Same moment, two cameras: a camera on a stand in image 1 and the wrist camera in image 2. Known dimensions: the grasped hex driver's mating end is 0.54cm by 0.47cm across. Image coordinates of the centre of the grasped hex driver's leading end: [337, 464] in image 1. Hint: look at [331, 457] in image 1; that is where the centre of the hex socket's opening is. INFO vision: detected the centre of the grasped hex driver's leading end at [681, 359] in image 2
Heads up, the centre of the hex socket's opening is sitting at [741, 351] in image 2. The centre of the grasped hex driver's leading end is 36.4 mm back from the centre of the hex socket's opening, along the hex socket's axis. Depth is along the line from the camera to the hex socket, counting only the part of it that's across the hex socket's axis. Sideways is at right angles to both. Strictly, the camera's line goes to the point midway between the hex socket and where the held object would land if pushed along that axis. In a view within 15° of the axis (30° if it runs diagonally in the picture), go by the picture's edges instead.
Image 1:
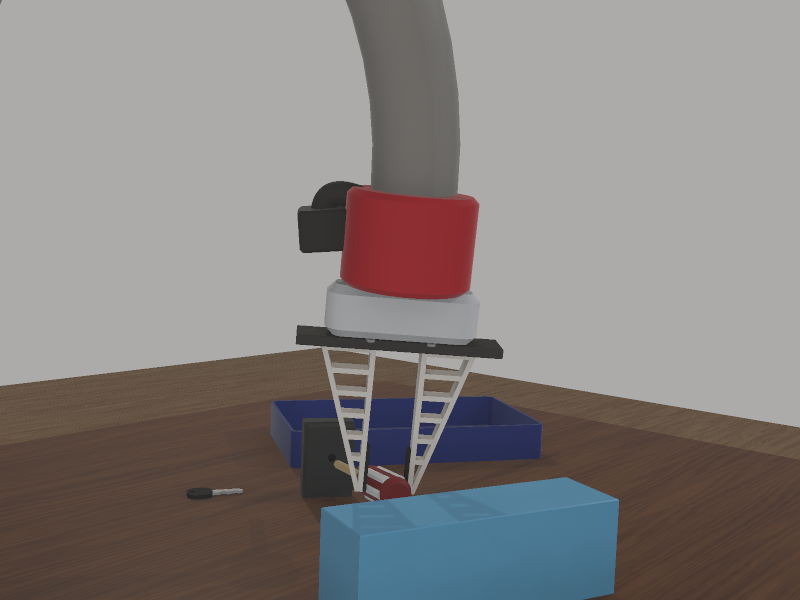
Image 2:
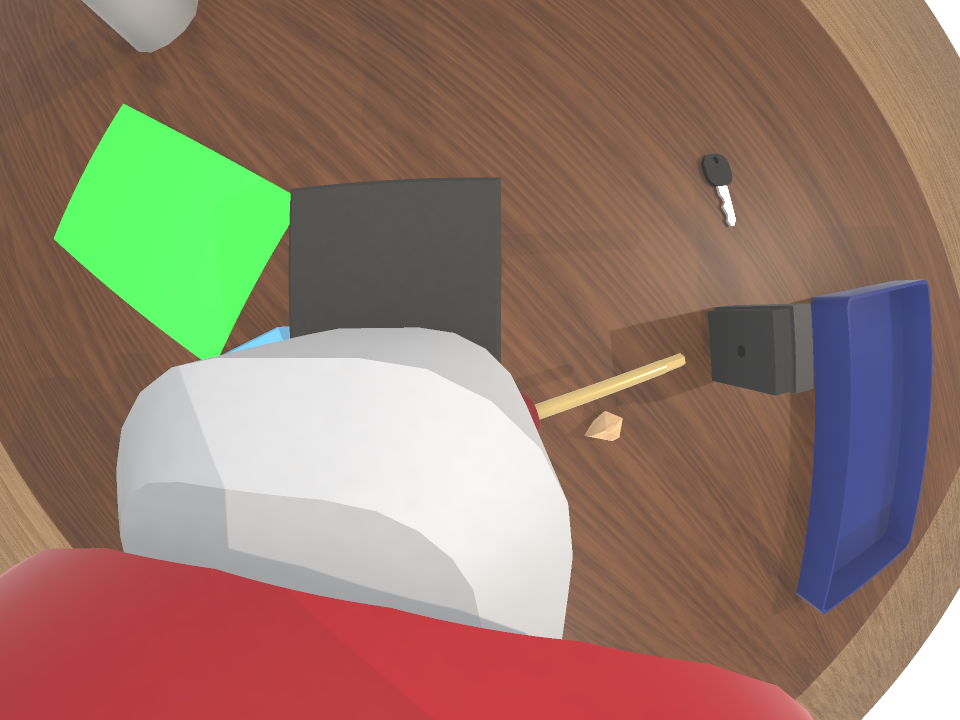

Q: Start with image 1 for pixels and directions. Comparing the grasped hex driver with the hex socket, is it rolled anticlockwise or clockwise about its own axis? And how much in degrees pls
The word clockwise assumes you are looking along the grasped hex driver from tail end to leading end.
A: Can't tell exactly from this view: probably between 10° clockwise and 19° anticlockwise. I'd look again from closer, or from another side.
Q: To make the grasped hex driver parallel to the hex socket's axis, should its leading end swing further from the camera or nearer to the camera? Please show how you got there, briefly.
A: Leading end at [337, 464]
50 mm back along its center line: [360, 475]
If it were straight, that would be at [349, 485]
The difference has a component of 2.0 px nearer to the camera
At about 1.52 px/mm, that's 2.0 / 1.52 = 1.3 mm
Its tail end leans asin(1.3 / 50) = 1° that way, so its leading end points further from the camera
Final answer: Nearer
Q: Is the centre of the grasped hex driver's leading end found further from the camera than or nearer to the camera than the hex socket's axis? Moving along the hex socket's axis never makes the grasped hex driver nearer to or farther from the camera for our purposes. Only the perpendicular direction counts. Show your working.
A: Image 1: leading end at [337, 464], hex socket at [331, 457]
Image 2: leading end at [681, 359], hex socket at [741, 351]
Let g be the gap along the axis, d the offset away from image 1's camera, and s the offset to the right in image 1
s ≈ 1.1 mm
In image 1 it looks 5.6 mm out along the axis: 0.3 g + 0.95 d = 5.6
In image 2 it looks 24.4 mm out along the axis: 0.77 g + 0.6 d - 0.22 s = 24.4
Solving: g = 36.4 mm, d = -5.6 mm
Final answer: Nearer
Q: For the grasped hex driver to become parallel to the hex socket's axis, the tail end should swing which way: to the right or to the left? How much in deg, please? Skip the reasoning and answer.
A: Left, 10°
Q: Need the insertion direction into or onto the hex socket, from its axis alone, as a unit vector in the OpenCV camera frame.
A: [-0.22, -0.10, 0.97]
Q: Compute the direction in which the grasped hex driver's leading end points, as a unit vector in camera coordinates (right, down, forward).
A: [-0.36, 0.02, 0.93]
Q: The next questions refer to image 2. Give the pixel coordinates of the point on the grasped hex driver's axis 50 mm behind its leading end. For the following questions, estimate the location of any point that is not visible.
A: [573, 399]
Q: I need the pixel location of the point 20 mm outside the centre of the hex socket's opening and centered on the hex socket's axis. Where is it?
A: [706, 357]
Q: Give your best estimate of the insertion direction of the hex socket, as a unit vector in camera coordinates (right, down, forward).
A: [0.99, -0.14, 0.09]
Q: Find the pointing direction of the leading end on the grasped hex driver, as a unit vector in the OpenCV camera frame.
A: [0.94, -0.28, 0.19]
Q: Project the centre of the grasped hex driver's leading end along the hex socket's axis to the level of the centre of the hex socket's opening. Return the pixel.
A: [748, 347]
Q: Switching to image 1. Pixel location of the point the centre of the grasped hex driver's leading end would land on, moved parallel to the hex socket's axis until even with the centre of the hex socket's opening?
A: [329, 450]
